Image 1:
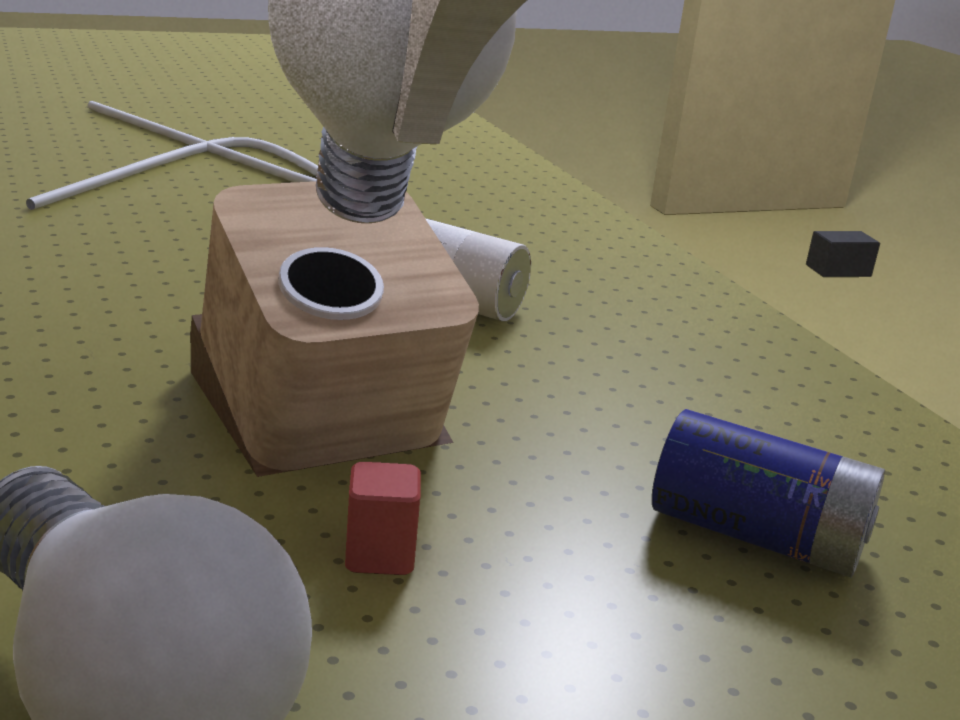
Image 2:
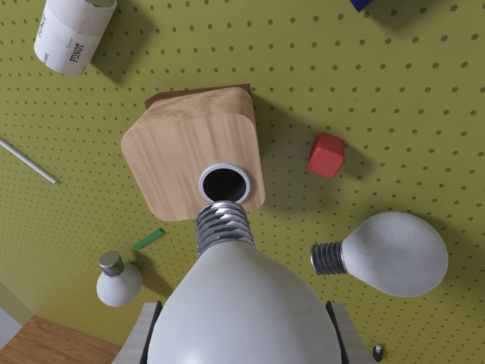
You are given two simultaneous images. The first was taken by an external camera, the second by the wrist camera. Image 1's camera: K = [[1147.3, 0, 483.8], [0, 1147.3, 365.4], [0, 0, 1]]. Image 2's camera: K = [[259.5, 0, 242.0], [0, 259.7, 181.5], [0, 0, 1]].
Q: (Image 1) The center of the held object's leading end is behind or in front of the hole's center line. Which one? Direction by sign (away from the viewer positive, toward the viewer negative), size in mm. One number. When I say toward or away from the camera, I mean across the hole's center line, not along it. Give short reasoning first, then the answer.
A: Image 1: leading end at [359, 192], hole at [332, 278]
Image 2: leading end at [221, 218], hole at [224, 186]
Let g be the gap along the axis, d the offset away from image 1's camera, and s the offset to the right in image 1
s ≈ 3.0 mm
In image 1 it looks 25.4 mm out along the axis: 0.79 g + 0.61 d = 25.4
In image 2 it looks -0.1 mm across the axis (right is positive): -0.98 d + 0.18 s = -0.1
Solving: g = 31.6 mm, d = 0.7 mm
=> +0.7
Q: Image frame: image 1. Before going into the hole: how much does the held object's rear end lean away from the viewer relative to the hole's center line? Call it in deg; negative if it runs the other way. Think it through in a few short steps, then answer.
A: Leading end at [359, 192]
50 mm back along its center line: [386, 50]
If it were straight, that would be at [392, 30]
The difference has a component of 17.8 px toward the viewer
At about 1.8 px/mm, that's 17.8 / 1.8 = 9.9 mm
Its rear end leans asin(9.9 / 50) = 11° that way, so its leading end points away from the viewer
=> -11
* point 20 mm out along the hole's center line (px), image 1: [342, 224]
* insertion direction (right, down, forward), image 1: [-0.24, 0.73, 0.64]
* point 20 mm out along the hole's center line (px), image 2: [222, 208]
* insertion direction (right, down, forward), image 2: [0.00, -0.56, 0.83]
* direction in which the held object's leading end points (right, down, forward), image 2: [-0.19, -0.60, 0.78]
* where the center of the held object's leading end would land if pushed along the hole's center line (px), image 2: [224, 182]
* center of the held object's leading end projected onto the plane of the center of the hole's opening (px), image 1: [342, 279]
